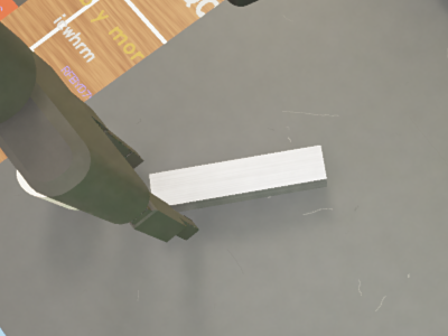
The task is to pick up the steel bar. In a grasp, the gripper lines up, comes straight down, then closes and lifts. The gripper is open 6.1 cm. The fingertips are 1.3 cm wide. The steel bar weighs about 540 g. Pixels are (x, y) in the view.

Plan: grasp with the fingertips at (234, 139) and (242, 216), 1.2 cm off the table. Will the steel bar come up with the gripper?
Yes
